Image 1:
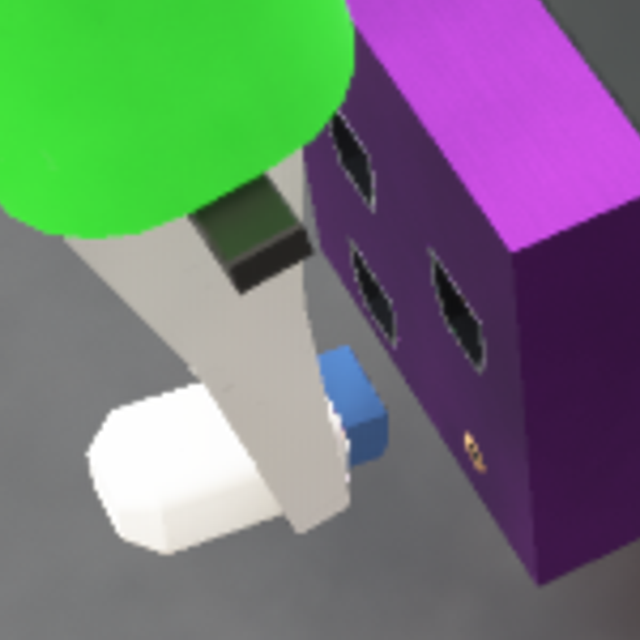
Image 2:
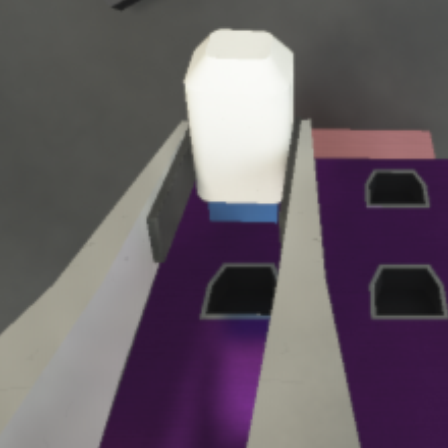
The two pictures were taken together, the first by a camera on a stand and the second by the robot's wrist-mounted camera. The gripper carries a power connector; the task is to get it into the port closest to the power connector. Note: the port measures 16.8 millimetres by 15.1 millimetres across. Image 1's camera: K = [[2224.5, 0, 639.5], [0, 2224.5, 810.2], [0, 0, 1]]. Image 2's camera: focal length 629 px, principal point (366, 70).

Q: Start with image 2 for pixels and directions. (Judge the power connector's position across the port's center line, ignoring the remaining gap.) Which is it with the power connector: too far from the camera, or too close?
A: Too far from the camera, 12.6 mm.
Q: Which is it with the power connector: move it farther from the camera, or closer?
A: Move it closer to the camera, 12.6 mm.
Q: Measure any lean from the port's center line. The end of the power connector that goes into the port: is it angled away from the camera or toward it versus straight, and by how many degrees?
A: Away from the camera, 7°
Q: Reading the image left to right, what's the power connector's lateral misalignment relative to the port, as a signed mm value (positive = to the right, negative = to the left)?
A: +2.5 mm
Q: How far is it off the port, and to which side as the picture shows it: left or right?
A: 2.5 mm to the right
